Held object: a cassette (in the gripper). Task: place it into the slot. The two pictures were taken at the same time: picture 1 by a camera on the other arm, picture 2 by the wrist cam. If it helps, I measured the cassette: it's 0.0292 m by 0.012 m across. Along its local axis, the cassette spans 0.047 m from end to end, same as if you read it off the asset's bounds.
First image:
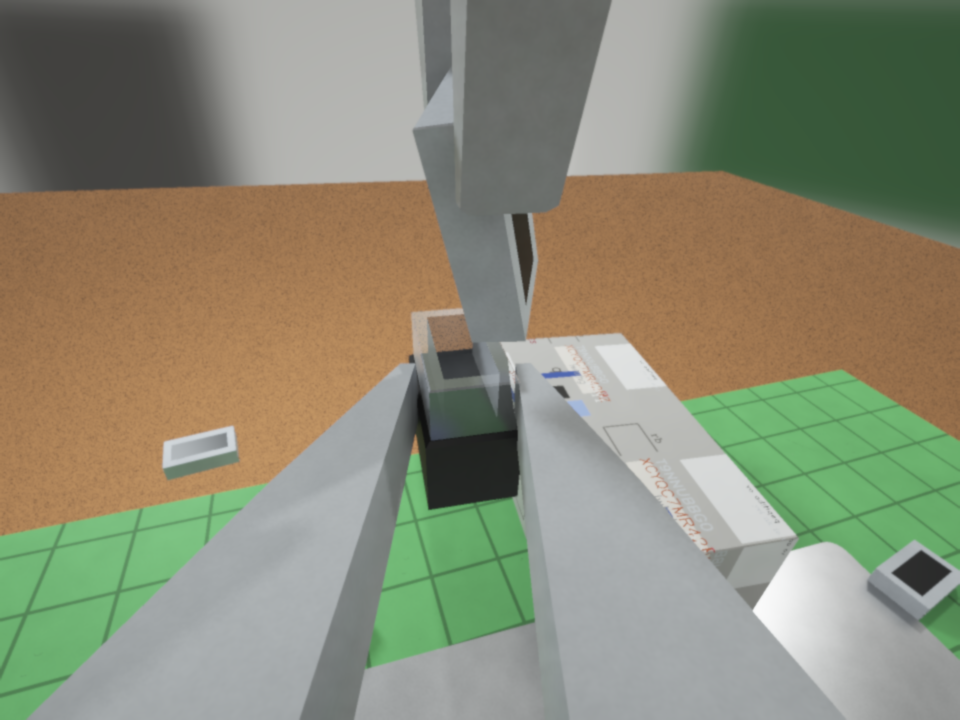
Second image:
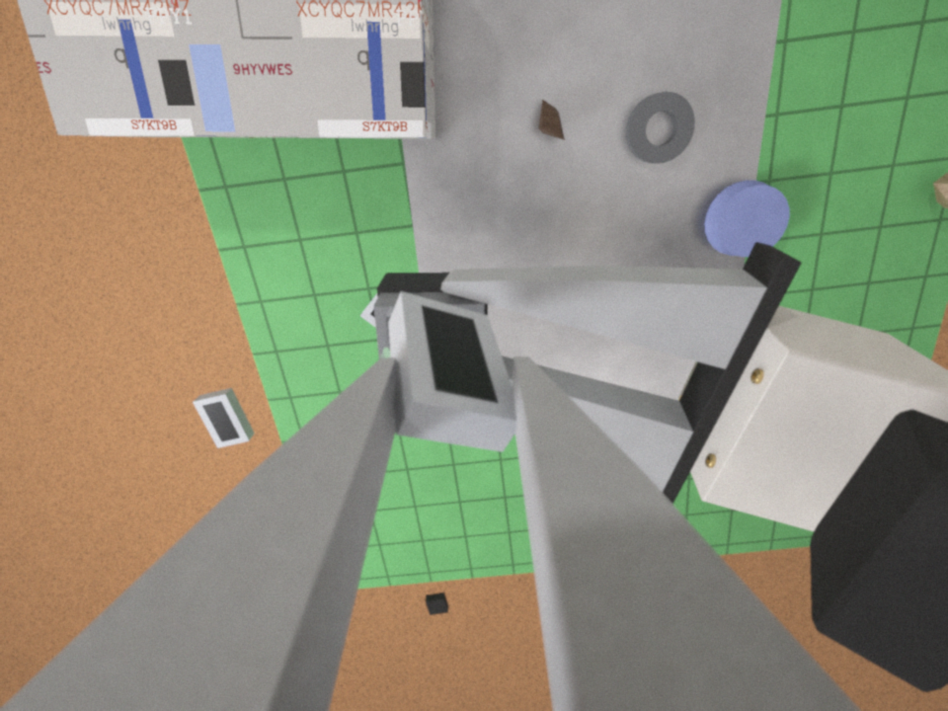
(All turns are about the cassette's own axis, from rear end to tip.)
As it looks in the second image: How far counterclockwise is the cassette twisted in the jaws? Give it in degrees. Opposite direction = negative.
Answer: -25
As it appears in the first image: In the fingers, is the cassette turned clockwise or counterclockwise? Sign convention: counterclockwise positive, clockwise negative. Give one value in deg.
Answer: -25
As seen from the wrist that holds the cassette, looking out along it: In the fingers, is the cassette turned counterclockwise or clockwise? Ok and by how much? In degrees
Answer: Clockwise, 25 deg
